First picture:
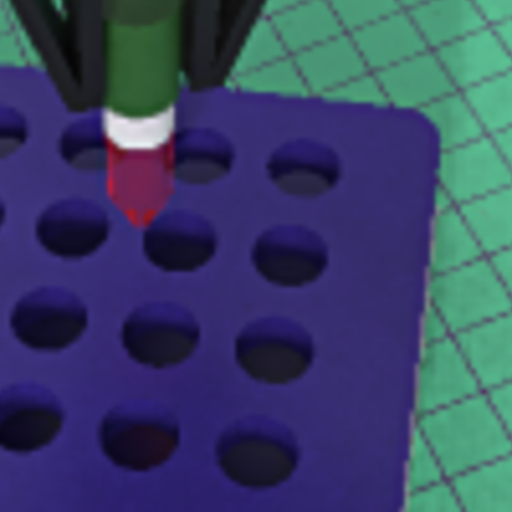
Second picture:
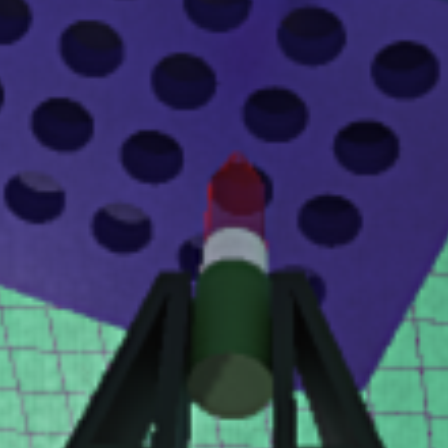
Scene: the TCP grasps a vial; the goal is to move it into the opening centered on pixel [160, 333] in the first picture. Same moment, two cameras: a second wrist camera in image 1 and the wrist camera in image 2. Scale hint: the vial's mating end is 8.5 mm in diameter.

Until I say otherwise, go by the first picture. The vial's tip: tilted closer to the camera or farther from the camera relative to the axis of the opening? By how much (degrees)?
1° closer
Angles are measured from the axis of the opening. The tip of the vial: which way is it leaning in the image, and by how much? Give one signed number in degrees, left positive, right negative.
2°
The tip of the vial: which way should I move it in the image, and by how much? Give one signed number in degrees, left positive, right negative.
-2°
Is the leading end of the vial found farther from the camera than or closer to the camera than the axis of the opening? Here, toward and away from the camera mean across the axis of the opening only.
Farther
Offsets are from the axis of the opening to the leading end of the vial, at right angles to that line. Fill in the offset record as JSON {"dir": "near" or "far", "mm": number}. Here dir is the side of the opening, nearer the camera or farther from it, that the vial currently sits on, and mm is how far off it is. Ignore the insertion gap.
{"dir": "far", "mm": 13.1}
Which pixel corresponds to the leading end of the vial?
(140, 221)
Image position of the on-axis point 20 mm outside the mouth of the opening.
(155, 249)
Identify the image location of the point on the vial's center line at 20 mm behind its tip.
(139, 123)
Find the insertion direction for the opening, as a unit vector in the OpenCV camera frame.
[0.07, 0.47, 0.88]
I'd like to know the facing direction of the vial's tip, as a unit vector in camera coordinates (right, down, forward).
[0.04, 0.48, 0.87]
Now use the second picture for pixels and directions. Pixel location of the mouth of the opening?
(241, 189)
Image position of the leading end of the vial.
(237, 157)
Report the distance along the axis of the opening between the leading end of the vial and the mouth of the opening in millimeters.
8.5 mm
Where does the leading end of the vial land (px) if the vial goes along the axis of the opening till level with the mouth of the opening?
(240, 122)
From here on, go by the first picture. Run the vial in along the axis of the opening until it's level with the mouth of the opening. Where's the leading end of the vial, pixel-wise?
(143, 257)
